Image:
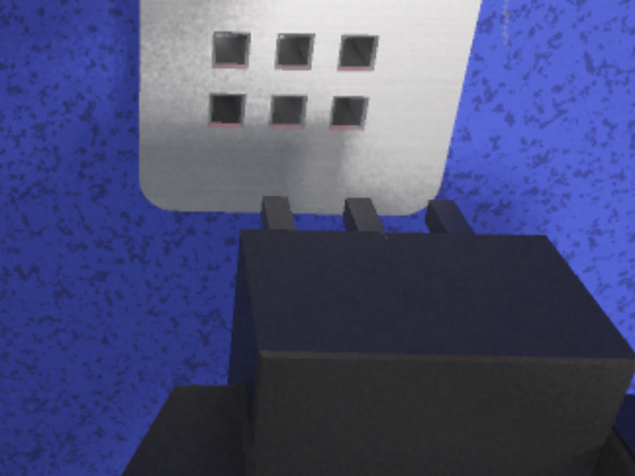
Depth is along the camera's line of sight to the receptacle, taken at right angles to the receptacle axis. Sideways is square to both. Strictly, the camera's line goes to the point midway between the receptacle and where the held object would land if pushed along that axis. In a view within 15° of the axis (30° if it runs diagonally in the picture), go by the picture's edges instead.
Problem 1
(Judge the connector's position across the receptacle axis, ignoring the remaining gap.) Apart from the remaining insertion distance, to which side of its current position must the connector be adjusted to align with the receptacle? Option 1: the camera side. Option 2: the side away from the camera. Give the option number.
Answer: 1

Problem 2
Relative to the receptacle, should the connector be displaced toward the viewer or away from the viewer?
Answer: Toward the viewer
